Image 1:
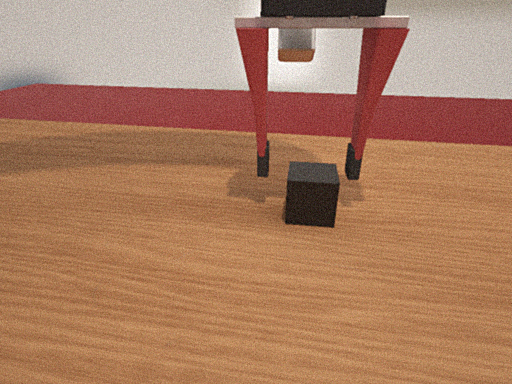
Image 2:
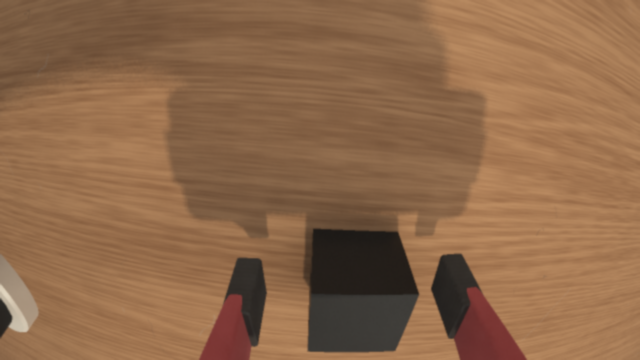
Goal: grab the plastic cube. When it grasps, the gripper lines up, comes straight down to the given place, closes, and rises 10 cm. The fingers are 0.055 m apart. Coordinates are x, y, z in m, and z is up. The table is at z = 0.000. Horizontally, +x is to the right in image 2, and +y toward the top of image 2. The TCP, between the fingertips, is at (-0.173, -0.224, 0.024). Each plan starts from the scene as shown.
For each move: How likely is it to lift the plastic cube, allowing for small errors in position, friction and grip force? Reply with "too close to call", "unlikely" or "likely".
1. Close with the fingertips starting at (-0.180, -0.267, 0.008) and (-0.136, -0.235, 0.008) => unlikely
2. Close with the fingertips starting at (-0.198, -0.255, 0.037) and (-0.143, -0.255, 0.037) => unlikely
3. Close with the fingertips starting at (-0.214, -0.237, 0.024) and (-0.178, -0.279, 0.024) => unlikely
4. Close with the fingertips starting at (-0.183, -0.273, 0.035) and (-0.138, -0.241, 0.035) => unlikely
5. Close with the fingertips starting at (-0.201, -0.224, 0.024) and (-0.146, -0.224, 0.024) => likely
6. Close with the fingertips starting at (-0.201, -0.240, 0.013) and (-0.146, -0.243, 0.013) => likely
